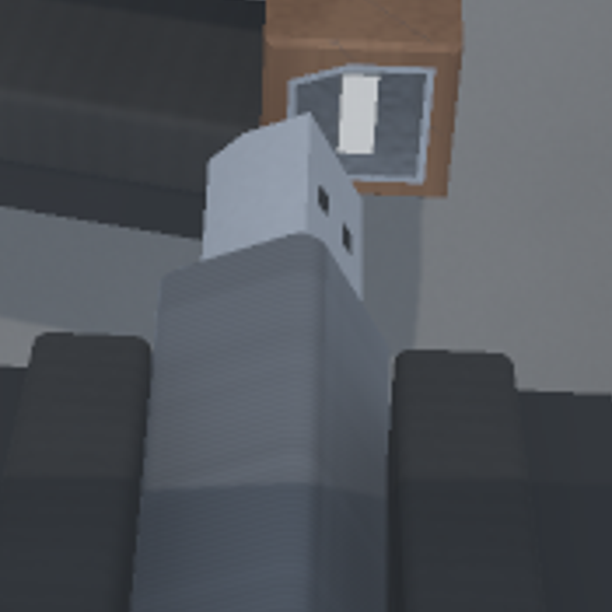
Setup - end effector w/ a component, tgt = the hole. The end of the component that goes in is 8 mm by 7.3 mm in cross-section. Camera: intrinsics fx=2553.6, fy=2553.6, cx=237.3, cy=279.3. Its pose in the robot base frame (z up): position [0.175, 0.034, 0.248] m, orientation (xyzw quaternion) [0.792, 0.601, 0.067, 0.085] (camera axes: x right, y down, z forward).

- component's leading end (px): (282, 171)
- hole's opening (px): (358, 123)
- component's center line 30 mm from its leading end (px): (264, 557)
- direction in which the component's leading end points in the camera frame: [0.04, -0.72, 0.70]
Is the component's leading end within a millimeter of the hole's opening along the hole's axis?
no
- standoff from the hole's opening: 2.9 mm
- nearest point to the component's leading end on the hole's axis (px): (357, 155)
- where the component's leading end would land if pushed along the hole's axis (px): (283, 139)
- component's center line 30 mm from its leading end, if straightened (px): (269, 553)
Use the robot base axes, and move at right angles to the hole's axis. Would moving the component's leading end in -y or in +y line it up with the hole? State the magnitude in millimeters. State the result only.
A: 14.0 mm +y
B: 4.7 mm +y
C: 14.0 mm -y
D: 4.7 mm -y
B
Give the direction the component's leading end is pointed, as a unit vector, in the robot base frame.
[-0.52, 0.19, -0.83]
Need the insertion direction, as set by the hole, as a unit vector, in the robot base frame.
[-0.51, 0.18, -0.84]
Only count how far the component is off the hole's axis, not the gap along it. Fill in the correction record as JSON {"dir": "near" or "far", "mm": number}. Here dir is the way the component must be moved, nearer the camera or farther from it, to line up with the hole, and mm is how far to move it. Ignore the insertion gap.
{"dir": "near", "mm": 1.4}
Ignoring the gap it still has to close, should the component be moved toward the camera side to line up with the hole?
Yes
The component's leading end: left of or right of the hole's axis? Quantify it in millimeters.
left, 4.6 mm
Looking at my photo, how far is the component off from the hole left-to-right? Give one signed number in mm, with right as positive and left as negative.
-4.6 mm
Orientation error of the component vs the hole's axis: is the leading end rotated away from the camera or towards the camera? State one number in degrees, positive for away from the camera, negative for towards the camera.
-1
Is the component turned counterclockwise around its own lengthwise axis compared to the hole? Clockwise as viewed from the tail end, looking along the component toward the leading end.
yes
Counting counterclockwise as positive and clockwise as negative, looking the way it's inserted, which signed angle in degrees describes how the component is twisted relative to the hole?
26°
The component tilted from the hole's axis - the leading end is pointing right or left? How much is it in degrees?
right, 1°
